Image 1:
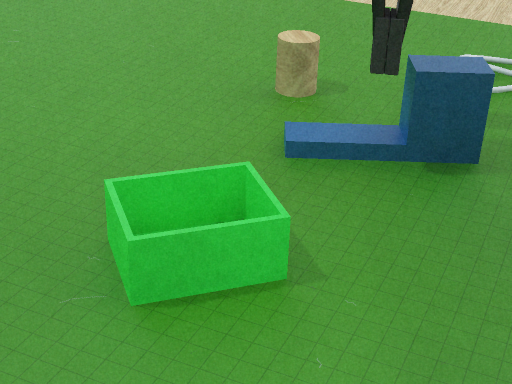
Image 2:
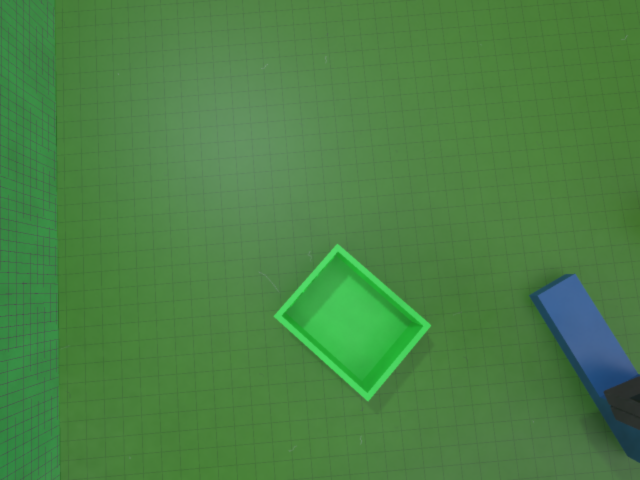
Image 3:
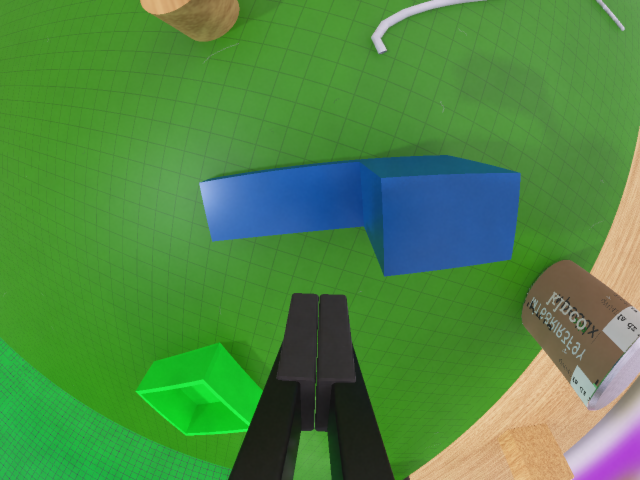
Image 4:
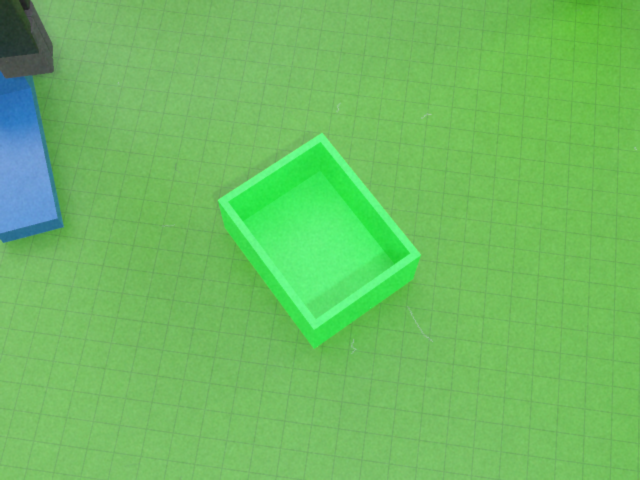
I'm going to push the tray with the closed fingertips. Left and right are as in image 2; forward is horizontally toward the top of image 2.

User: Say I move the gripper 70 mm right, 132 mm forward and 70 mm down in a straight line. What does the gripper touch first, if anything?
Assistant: Nothing
